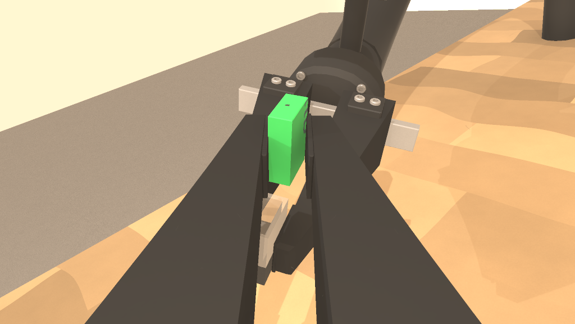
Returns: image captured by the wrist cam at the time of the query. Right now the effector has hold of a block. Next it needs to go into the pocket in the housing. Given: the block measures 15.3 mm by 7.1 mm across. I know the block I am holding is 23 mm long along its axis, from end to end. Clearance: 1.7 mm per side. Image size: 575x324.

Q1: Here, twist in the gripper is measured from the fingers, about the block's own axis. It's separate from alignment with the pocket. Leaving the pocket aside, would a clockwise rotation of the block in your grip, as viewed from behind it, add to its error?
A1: Yes

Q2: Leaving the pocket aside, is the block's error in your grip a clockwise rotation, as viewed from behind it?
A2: Yes

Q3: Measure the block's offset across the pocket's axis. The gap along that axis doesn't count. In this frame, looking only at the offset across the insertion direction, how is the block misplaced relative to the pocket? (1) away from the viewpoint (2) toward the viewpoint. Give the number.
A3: 2

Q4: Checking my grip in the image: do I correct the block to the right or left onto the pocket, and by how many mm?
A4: Left, 8 mm

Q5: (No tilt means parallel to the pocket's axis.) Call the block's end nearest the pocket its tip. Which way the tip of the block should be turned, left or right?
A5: It should be turned to the left.
